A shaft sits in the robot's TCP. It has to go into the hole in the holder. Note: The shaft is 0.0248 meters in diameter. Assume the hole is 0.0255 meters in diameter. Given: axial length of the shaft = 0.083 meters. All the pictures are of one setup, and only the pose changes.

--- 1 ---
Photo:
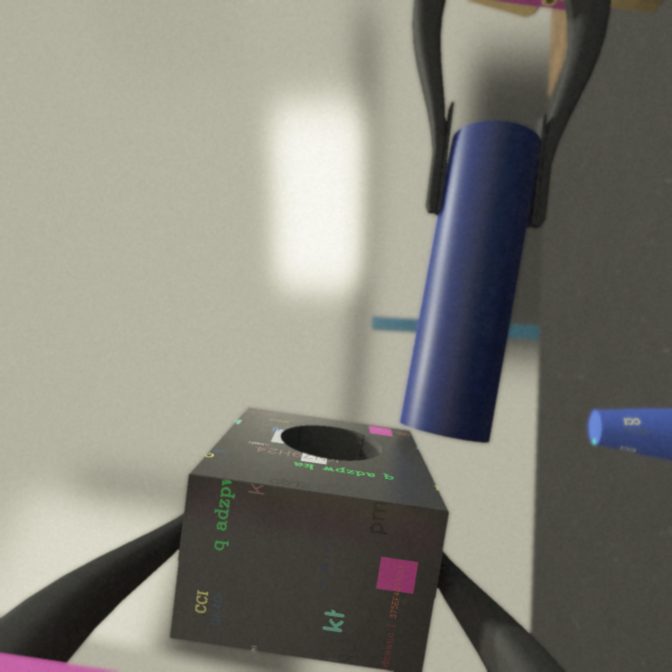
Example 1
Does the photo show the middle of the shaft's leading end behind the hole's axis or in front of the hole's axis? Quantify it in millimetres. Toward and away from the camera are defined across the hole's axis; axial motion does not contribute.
Behind, 18.1 mm
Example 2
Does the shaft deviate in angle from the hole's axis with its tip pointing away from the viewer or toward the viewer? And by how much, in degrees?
Toward, 8°
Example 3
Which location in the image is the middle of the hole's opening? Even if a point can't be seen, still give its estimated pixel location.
(331, 441)
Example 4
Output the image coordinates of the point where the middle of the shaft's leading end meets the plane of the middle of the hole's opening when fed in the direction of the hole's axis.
(441, 441)
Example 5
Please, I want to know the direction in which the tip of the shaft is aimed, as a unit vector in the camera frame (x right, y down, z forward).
[-0.19, 0.98, -0.05]

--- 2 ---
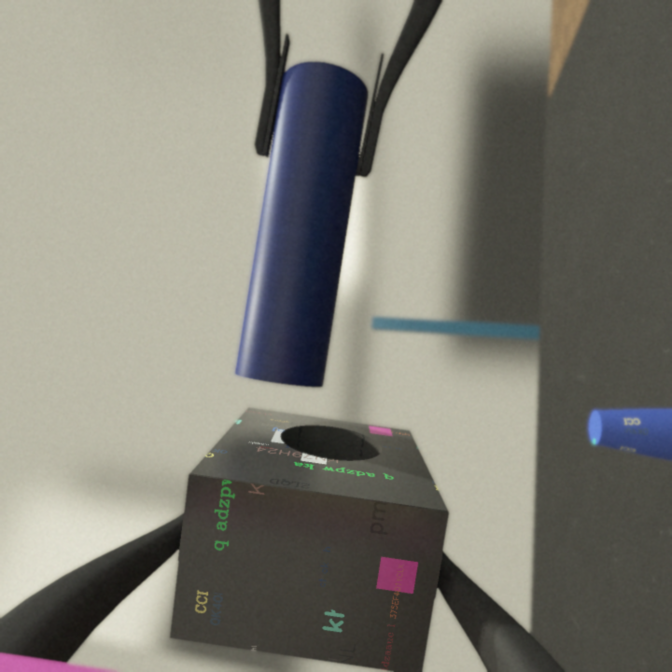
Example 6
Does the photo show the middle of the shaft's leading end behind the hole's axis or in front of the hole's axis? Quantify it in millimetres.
Behind, 15.0 mm
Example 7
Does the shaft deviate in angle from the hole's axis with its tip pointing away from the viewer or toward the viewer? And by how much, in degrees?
Toward, 7°
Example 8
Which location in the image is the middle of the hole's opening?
(331, 441)
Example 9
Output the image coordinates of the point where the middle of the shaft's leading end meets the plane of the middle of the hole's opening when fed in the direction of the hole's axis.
(274, 416)
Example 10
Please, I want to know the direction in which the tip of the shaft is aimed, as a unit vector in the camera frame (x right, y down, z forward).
[-0.15, 0.99, -0.03]

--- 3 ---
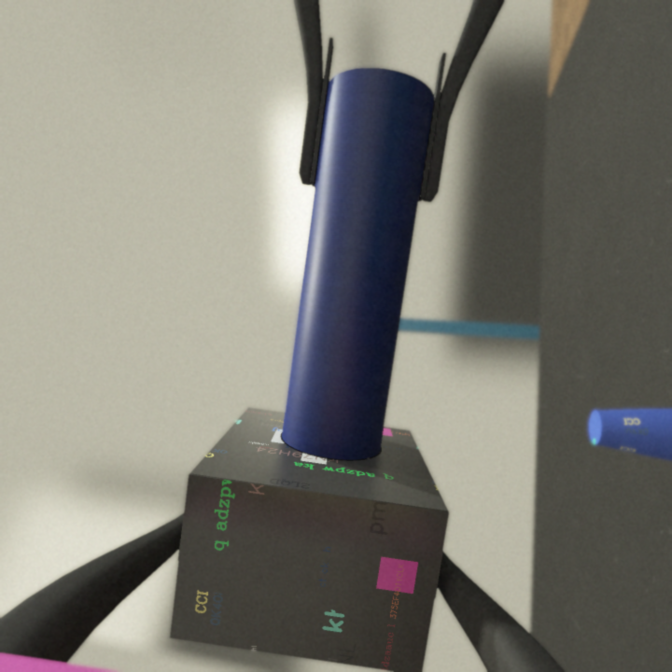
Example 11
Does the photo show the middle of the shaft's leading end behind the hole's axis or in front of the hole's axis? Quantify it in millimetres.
0.0 mm
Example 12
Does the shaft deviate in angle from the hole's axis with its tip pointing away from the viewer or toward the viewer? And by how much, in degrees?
0°
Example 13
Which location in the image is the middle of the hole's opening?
(331, 441)
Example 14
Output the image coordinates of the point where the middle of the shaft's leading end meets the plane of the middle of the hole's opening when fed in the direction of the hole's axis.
(331, 441)
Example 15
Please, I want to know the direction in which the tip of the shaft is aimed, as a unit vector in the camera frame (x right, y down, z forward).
[-0.14, 0.99, 0.09]

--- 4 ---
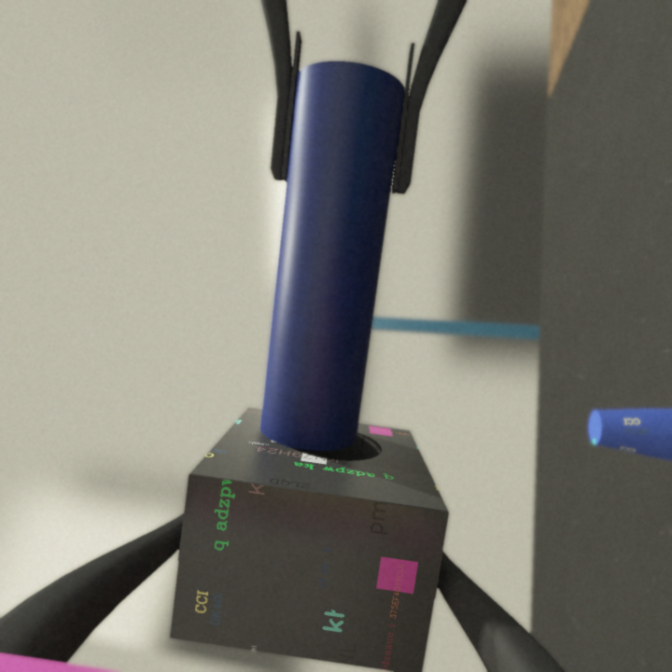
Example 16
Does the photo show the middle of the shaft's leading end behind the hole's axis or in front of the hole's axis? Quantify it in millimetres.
Behind, 3.2 mm
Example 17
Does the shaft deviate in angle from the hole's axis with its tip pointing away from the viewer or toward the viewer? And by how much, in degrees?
Away, 3°
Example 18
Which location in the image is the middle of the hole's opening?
(331, 441)
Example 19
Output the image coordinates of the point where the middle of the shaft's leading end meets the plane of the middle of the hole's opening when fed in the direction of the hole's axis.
(308, 433)
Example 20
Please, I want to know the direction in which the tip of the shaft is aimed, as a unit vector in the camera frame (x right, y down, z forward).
[-0.13, 0.98, 0.14]

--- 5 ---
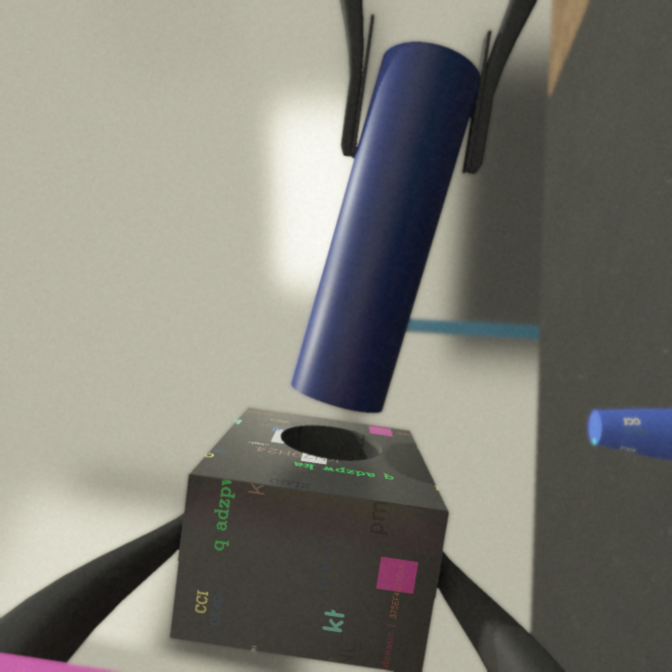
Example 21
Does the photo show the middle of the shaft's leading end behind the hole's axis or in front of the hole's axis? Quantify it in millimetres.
Behind, 5.2 mm
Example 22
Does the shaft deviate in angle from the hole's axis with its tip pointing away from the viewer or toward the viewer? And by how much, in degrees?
Toward, 1°
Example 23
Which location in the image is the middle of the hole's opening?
(331, 441)
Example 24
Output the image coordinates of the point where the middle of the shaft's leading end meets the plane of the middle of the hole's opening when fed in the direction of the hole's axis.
(331, 434)
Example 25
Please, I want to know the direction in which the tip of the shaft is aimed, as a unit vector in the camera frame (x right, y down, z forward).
[-0.27, 0.96, 0.07]

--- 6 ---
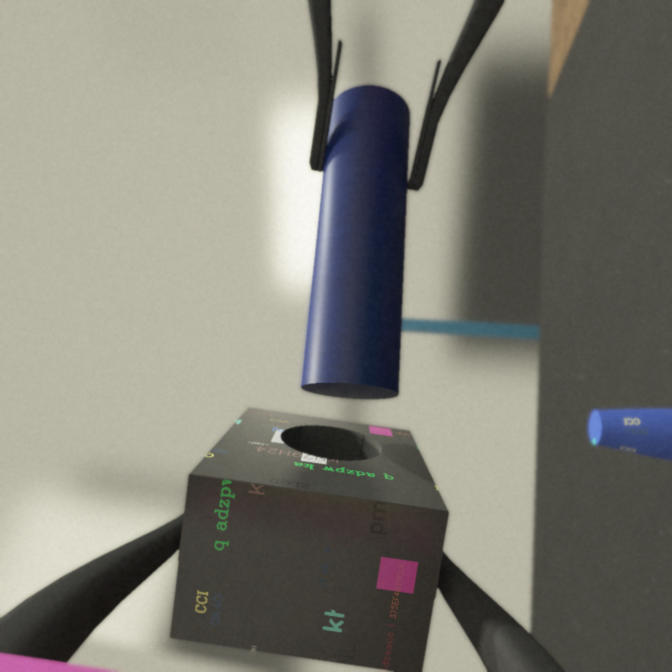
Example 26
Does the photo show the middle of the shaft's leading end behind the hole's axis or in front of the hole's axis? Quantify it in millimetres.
Behind, 2.2 mm
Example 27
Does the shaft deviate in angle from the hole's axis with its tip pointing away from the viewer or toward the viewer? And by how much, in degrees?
Toward, 21°
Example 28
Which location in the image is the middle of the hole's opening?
(331, 441)
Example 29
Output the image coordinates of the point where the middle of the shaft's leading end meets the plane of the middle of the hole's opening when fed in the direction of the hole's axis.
(342, 440)
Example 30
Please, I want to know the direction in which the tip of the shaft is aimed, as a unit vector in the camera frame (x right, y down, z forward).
[-0.08, 0.96, -0.27]

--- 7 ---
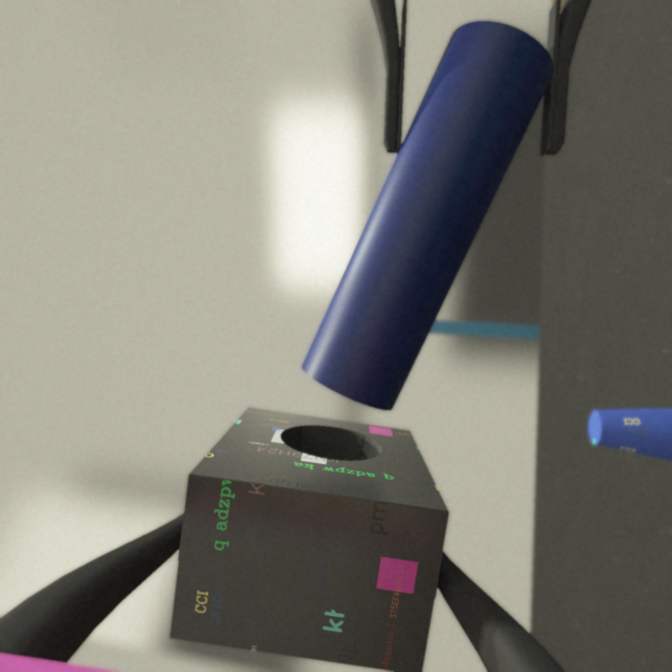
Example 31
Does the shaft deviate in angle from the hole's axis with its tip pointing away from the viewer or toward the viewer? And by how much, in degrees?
0°
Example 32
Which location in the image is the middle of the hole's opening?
(331, 441)
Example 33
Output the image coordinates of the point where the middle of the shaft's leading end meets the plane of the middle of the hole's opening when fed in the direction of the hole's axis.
(339, 442)
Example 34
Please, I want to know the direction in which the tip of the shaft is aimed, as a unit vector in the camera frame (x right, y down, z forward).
[-0.41, 0.90, 0.10]

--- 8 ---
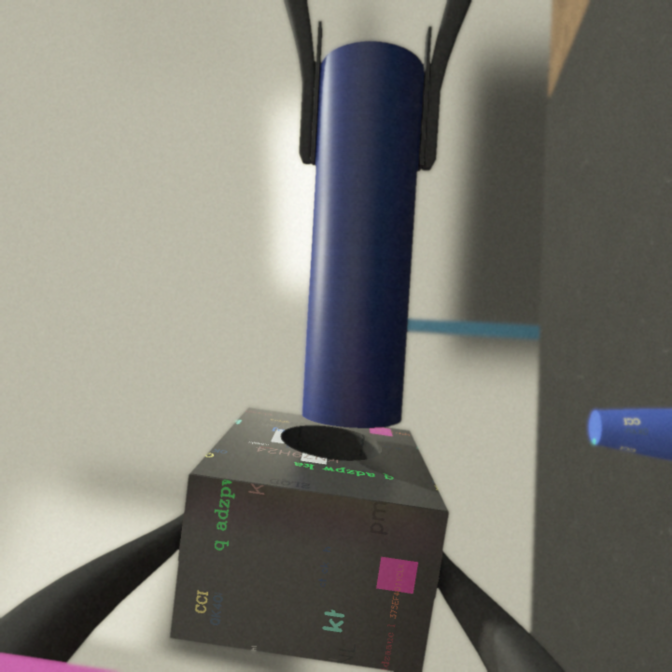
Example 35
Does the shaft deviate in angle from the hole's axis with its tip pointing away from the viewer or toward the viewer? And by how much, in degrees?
Toward, 3°
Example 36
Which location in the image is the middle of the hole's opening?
(331, 441)
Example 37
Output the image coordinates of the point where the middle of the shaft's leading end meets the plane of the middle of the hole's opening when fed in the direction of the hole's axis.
(347, 443)
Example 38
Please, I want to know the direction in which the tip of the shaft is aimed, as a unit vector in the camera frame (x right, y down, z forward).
[-0.06, 1.00, 0.04]
